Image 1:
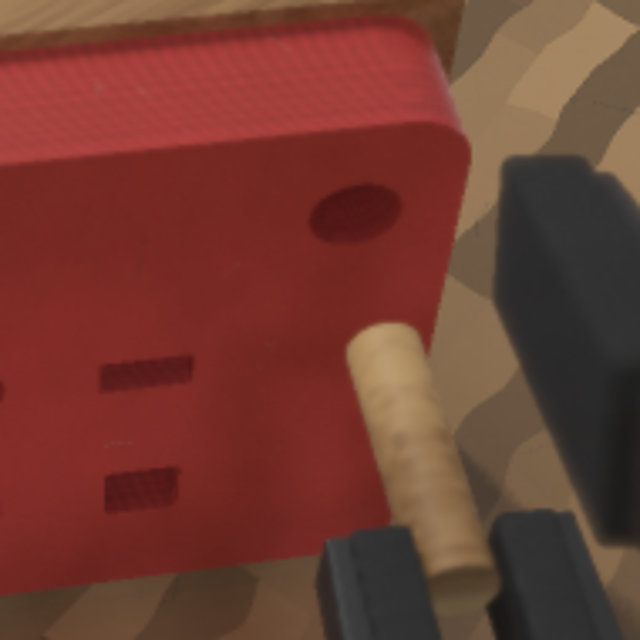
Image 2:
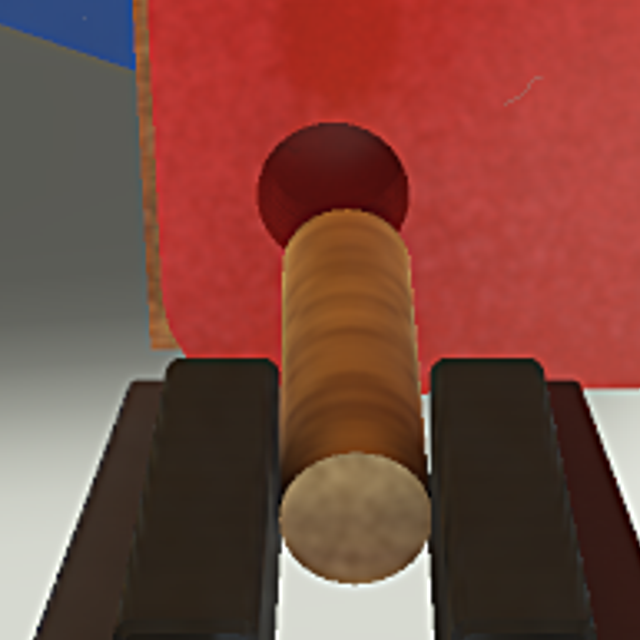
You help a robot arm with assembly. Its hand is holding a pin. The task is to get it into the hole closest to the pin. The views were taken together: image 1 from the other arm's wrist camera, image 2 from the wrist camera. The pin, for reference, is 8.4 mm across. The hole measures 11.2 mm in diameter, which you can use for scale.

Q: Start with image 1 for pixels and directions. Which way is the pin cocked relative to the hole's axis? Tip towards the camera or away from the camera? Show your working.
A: If it were straight, the pin would be seen about 57° from end-on
It's seen about 51° from end-on
Its rear end leans 57 - 51 = 6° towards the camera, so its tip points away from the camera
Final answer: away

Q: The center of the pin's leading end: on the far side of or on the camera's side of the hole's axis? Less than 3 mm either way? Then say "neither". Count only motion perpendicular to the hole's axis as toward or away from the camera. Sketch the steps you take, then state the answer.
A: Image 1: tip at (383, 349), hole at (355, 215)
Image 2: tip at (346, 267), hole at (333, 195)
Let g be the gap along the axis, d the offset away from image 1's camera, and s the offset to the right in image 1
s ≈ -1.3 mm
In image 1 it looks 14.9 mm out along the axis: 0.8 g + 0.59 d = 14.9
In image 2 it looks 4.7 mm out along the axis: 0.31 g - 0.9 d + 0.3 s = 4.7
Solving: g = 18.2 mm, d = 0.6 mm
Final answer: neither

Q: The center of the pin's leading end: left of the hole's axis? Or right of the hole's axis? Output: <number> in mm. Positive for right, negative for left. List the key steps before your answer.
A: Tip at (383, 349), hole at (355, 215)
Gap along the axis ≈ 18.1 mm
Pushed straight in, it lands at (346, 221)
Its miss has a component of 10.8 px left
Scale that way ≈ 8.59 px/mm
Offset = 10.8 / 8.59 = 1.3 mm
Final answer: -1.3
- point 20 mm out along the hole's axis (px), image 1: (398, 357)
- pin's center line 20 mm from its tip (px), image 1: (429, 497)
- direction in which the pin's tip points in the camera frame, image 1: [-0.13, -0.62, 0.77]
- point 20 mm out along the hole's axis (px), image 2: (330, 291)
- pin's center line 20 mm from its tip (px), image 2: (352, 418)
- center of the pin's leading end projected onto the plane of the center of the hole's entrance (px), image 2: (347, 182)

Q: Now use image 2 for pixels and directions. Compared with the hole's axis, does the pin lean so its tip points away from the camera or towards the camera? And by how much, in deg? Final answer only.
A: 6 deg towards

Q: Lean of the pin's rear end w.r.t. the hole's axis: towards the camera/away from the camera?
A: away
